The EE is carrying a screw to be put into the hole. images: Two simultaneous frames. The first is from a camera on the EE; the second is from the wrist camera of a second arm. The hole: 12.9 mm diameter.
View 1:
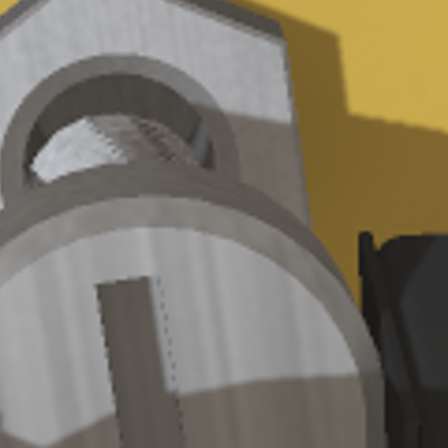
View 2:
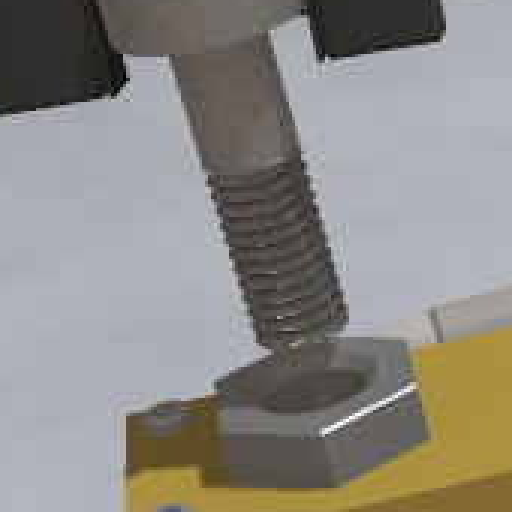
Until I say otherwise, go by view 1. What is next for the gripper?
It's lined up and straight, so slide it straight in.
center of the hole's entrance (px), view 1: [119, 173]
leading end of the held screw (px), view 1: [114, 201]
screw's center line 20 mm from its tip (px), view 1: [127, 280]
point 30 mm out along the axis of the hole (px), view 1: [122, 289]
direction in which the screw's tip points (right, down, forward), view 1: [-0.07, -0.27, 0.96]
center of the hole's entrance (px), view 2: [313, 381]
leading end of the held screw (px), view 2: [303, 331]
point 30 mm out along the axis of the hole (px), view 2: [255, 158]
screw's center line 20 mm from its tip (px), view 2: [259, 182]
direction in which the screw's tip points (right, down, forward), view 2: [0.16, 0.87, 0.47]
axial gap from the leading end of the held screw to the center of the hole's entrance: 6.9 mm
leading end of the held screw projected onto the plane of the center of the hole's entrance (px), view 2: [316, 380]
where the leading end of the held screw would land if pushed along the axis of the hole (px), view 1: [114, 177]
